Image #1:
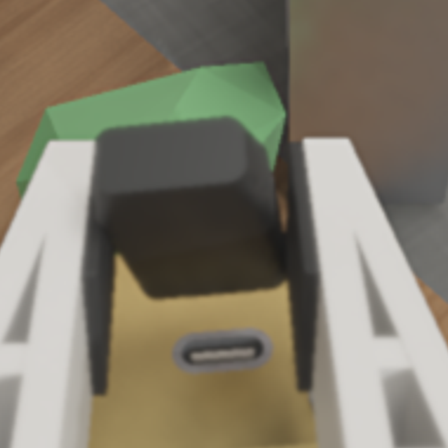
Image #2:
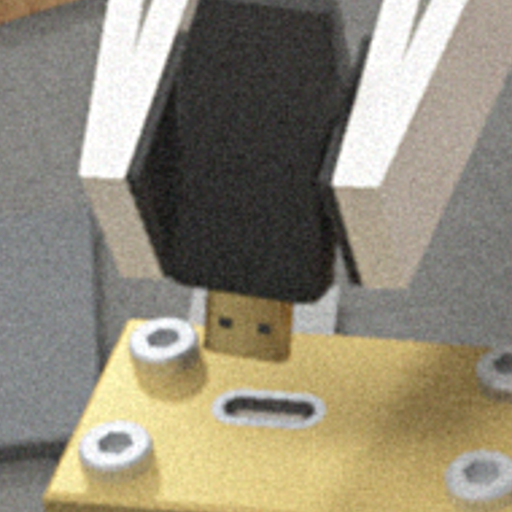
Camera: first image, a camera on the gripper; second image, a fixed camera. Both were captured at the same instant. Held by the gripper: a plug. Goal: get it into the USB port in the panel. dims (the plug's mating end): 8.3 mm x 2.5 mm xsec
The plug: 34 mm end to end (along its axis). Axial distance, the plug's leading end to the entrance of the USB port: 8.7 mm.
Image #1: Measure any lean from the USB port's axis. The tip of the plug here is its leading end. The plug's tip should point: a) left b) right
a

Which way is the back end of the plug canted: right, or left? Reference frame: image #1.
It's canted left.

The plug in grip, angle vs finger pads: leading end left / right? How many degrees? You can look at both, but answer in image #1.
8° right

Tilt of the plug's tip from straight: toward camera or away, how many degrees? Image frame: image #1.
Away, 17°

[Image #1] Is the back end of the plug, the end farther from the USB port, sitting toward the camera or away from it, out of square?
Toward the camera

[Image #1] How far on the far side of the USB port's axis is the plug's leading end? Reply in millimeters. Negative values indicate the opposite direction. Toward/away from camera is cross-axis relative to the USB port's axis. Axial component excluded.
2.6

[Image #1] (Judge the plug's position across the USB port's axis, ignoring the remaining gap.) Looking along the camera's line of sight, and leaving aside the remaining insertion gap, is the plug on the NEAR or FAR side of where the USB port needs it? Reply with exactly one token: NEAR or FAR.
FAR
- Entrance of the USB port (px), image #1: [222, 350]
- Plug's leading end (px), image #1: [222, 284]
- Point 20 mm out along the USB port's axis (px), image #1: [210, 240]
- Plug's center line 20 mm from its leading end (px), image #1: [195, 217]
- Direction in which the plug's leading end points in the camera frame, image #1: [0.10, 0.35, 0.93]
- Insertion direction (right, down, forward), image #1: [0.03, 0.61, 0.79]
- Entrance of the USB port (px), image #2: [268, 409]
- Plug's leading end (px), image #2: [246, 354]
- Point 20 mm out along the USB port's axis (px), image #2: [248, 239]
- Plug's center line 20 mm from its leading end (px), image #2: [260, 149]
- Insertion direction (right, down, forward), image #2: [0.00, 0.82, 0.58]
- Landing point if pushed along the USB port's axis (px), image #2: [255, 426]
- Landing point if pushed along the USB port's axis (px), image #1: [227, 329]
